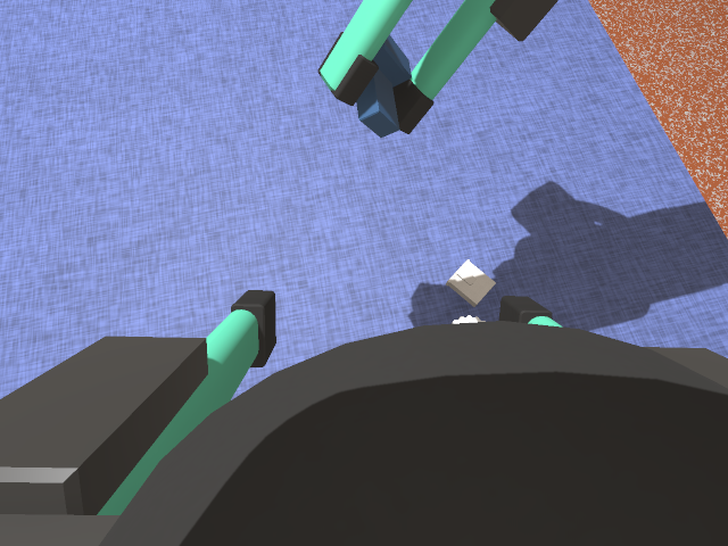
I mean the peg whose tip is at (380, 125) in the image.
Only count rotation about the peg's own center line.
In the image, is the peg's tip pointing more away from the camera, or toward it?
toward
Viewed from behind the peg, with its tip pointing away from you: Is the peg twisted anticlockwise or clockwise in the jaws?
anticlockwise
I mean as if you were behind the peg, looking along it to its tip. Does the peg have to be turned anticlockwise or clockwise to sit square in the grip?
clockwise
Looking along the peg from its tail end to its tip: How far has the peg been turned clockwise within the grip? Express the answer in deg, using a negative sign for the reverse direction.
-13
